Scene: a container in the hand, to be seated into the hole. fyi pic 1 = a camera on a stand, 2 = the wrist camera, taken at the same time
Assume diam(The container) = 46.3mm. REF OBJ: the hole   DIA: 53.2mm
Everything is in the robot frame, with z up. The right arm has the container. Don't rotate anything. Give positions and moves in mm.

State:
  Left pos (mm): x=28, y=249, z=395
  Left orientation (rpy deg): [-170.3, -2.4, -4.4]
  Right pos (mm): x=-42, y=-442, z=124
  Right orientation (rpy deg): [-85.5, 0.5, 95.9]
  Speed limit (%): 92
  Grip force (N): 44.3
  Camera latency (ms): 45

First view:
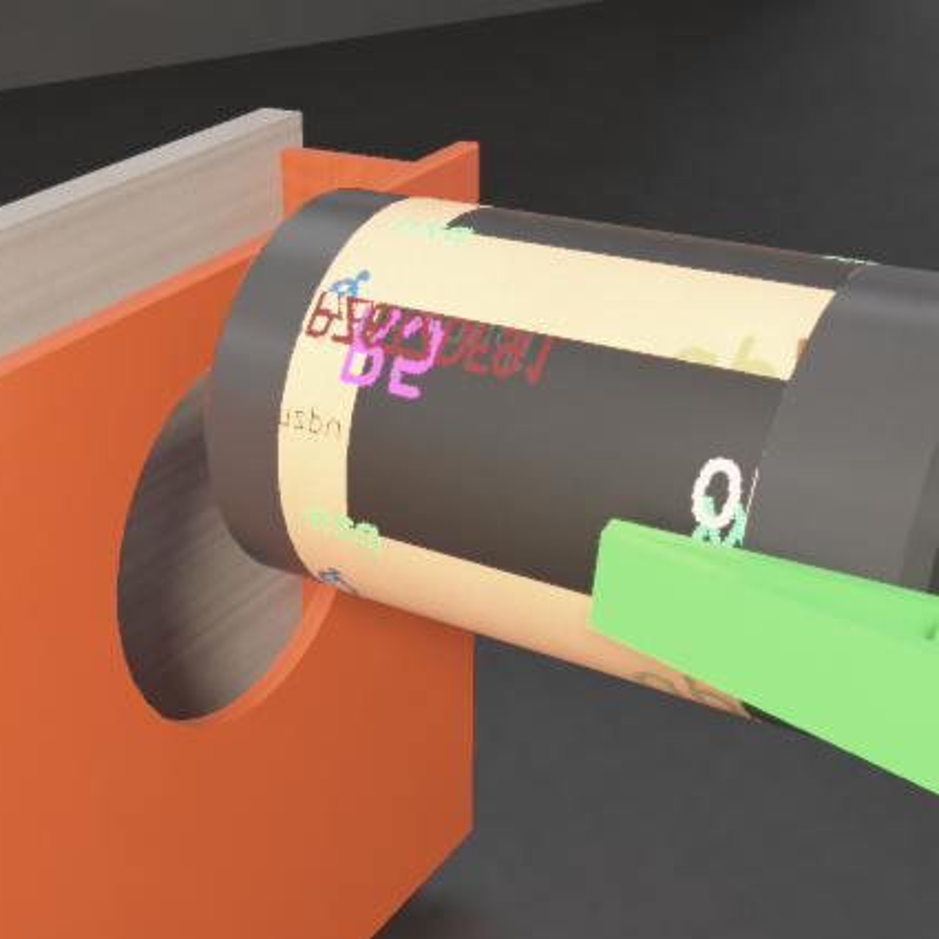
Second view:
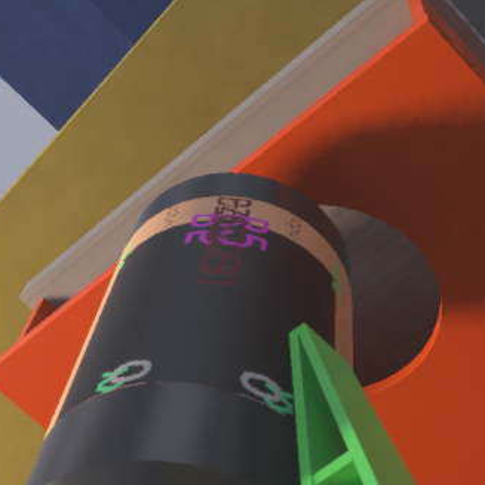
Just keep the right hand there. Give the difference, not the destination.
x=0, y=0, z=0
